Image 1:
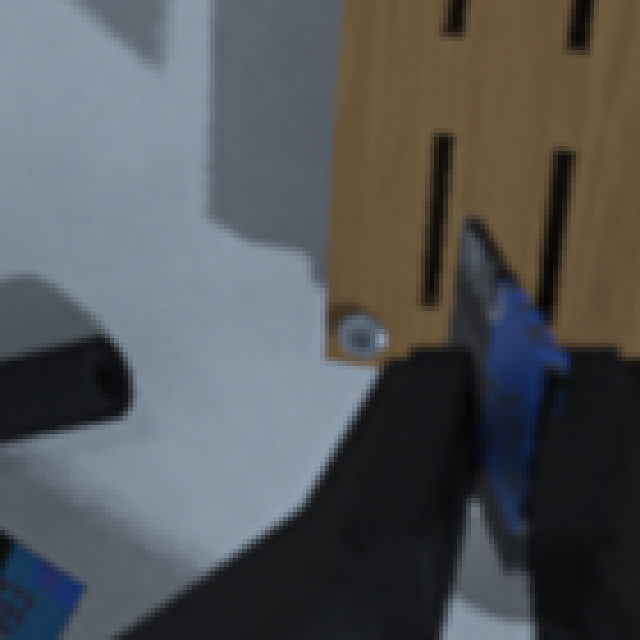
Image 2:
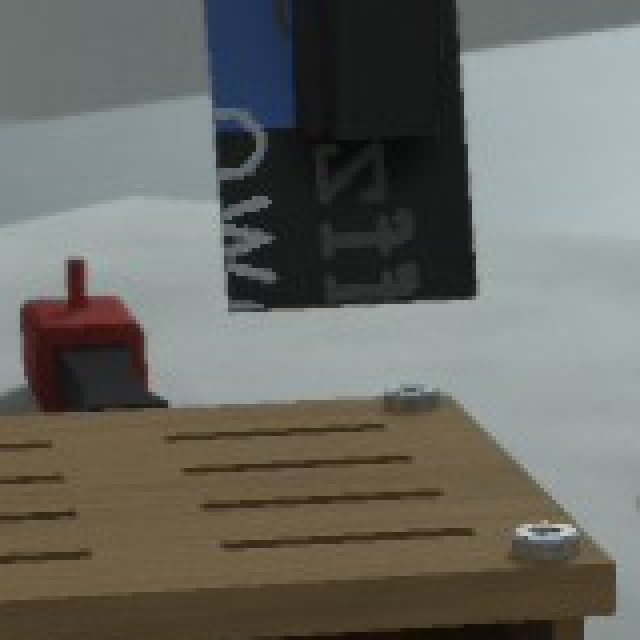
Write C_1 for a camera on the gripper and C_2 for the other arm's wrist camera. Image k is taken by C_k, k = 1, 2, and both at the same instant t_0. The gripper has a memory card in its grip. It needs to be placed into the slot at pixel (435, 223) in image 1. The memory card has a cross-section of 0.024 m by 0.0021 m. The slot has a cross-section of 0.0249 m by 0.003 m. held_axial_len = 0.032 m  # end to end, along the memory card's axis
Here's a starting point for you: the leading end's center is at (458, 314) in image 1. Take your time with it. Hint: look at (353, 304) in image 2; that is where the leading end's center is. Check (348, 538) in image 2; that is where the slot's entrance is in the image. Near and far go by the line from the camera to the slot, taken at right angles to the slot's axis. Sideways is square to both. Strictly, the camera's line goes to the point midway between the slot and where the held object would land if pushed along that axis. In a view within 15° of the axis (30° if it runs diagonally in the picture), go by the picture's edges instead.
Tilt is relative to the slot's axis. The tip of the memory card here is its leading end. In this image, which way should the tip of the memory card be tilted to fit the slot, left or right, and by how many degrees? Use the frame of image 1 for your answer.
Right, 20 degrees
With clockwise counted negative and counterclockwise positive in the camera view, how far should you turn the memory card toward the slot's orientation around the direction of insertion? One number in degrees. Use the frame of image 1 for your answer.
+2°
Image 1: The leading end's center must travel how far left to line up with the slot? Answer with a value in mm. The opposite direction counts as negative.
+6.6
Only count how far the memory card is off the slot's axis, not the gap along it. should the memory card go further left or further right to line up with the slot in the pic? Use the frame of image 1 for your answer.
further left
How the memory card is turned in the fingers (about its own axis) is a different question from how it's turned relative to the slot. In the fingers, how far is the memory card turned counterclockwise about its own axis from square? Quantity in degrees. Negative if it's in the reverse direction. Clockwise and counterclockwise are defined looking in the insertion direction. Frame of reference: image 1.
-12
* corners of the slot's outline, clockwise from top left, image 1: (431, 131), (454, 134), (439, 310), (417, 307)
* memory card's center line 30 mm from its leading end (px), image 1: (528, 463)
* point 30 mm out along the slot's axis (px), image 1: (388, 325)
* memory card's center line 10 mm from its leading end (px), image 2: (345, 198)
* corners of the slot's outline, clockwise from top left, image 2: (219, 542), (470, 527), (477, 534), (223, 550)
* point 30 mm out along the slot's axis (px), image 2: (342, 220)
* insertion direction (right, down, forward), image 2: [0.01, 0.91, 0.42]
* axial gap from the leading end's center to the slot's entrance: 21.1 mm
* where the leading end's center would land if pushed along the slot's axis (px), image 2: (357, 521)
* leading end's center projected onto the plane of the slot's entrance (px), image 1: (481, 244)
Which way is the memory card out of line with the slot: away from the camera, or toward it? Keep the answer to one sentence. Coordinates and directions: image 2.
It is out of line away from the camera.
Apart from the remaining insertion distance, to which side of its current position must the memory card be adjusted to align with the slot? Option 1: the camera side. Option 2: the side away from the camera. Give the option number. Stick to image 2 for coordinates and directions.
1
